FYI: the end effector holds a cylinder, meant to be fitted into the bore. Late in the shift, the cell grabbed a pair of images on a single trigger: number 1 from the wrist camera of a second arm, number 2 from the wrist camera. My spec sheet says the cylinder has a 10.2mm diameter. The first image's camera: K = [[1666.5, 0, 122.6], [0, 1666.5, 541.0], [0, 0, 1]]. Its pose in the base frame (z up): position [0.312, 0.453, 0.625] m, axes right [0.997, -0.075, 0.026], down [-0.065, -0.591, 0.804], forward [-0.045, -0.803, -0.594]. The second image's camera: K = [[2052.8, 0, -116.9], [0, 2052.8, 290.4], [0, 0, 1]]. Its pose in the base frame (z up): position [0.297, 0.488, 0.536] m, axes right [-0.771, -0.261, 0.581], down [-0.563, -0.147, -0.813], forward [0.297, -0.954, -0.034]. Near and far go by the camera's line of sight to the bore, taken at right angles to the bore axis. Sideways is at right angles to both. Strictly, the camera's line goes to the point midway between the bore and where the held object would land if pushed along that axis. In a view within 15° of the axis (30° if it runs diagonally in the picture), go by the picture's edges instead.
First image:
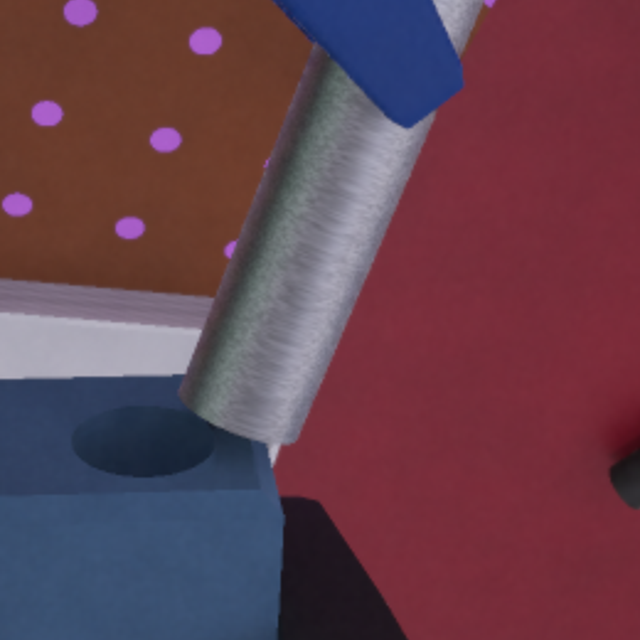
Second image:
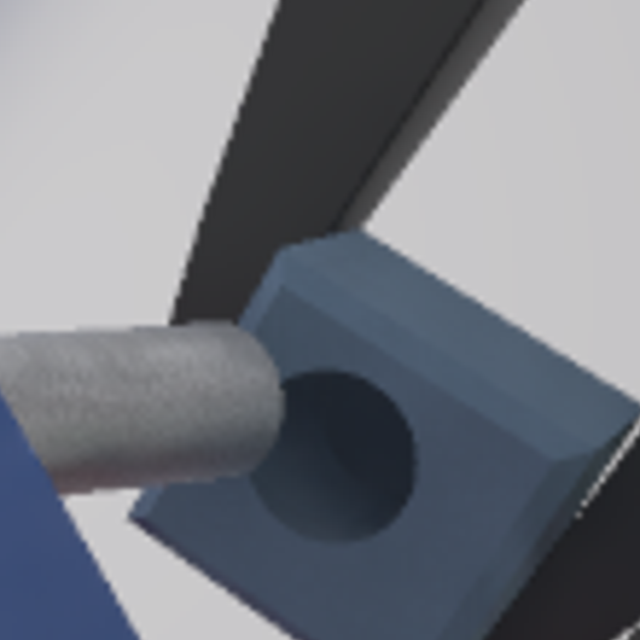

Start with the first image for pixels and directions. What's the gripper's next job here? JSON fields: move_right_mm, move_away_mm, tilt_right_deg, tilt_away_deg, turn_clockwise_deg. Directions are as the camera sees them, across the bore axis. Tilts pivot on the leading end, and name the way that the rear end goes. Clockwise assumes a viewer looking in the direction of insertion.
{"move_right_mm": -7.5, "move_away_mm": -0.8, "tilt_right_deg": -20, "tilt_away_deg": -10, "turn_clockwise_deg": 0}
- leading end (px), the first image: [238, 414]
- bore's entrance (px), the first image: [143, 440]
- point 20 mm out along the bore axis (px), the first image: [143, 202]
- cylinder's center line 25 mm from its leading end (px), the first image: [361, 111]
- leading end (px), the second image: [222, 399]
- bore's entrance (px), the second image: [329, 456]
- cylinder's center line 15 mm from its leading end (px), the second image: [55, 413]
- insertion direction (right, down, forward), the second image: [0.50, -0.11, 0.86]
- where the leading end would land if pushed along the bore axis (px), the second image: [234, 395]
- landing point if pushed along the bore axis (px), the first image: [237, 436]
